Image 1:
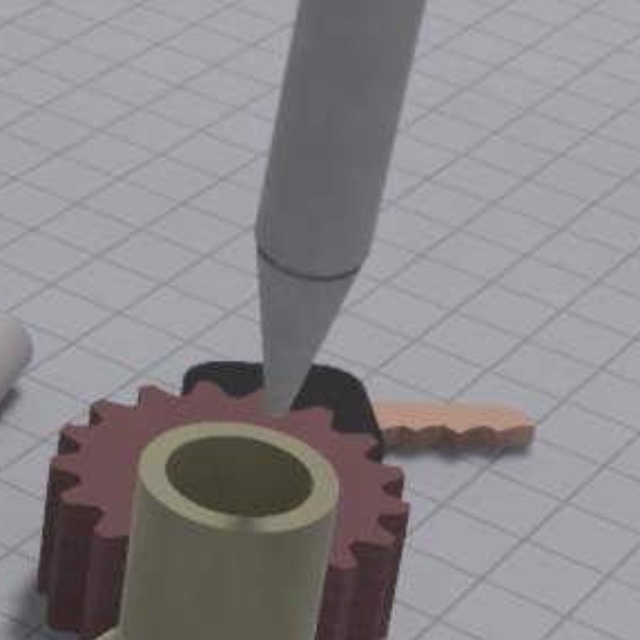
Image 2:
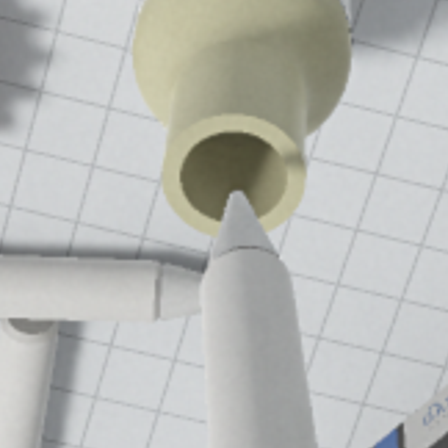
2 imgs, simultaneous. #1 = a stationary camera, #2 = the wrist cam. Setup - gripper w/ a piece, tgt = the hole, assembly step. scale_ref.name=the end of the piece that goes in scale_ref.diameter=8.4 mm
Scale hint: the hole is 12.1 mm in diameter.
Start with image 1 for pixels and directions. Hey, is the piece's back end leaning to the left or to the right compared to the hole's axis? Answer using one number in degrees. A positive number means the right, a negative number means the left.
+2

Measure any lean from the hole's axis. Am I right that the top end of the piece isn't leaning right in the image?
No

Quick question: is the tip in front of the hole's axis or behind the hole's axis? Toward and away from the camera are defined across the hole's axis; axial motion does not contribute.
in front

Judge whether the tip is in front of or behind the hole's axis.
in front

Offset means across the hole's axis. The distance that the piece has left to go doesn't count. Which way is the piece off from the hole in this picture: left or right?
right

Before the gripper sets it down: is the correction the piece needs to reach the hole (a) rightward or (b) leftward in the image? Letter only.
b

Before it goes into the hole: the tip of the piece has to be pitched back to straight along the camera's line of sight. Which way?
Toward the lens
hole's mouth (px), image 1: (239, 475)
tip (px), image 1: (276, 411)
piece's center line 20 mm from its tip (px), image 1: (319, 204)
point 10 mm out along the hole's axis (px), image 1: (254, 370)
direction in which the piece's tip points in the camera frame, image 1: [-0.11, 0.81, 0.57]
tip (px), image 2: (237, 197)
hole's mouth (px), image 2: (233, 177)
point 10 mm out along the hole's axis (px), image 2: (230, 231)
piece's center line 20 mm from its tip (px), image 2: (248, 308)
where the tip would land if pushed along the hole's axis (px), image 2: (239, 159)
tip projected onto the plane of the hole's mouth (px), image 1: (264, 487)

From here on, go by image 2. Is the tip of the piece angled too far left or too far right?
Too far left
